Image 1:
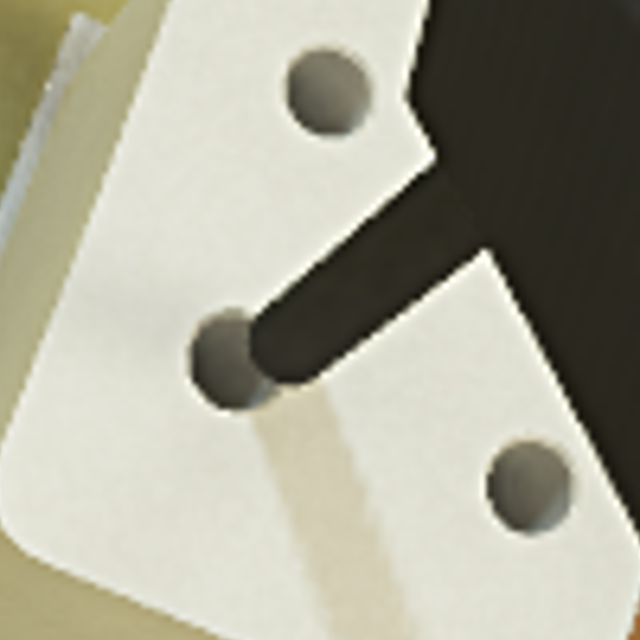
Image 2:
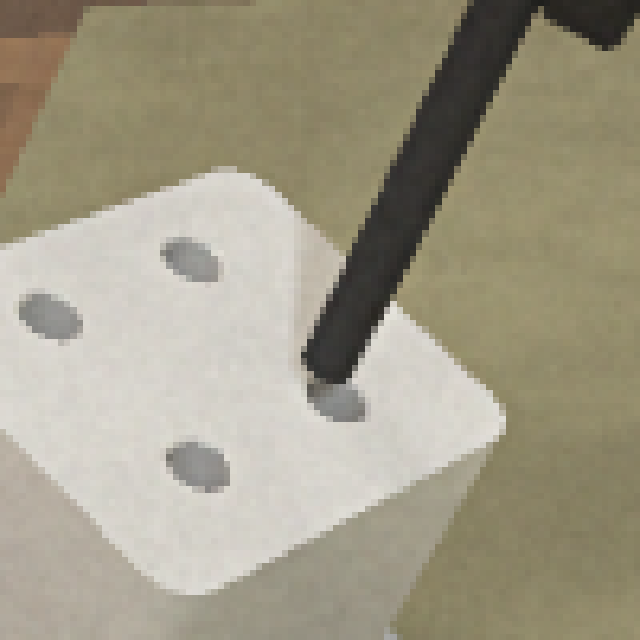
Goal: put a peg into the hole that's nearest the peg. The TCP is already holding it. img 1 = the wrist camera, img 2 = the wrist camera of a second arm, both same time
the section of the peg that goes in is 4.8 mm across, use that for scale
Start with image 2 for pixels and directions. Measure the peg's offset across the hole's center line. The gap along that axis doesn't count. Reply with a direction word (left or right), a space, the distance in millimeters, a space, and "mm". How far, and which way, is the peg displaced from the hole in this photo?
left 2.0 mm
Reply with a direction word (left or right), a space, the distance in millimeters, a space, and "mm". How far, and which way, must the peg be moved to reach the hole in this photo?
right 2.0 mm
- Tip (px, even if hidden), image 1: (285, 346)
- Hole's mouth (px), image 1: (237, 362)
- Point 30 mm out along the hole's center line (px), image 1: (446, 188)
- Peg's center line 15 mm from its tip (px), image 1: (386, 265)
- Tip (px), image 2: (325, 369)
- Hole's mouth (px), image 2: (337, 397)
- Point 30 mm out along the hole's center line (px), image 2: (472, 129)
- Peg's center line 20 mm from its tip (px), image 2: (411, 193)
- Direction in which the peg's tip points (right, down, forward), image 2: [-0.38, 0.64, 0.67]
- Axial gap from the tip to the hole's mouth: 2.3 mm
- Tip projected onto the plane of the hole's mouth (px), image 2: (315, 387)
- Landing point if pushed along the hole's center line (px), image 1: (271, 357)
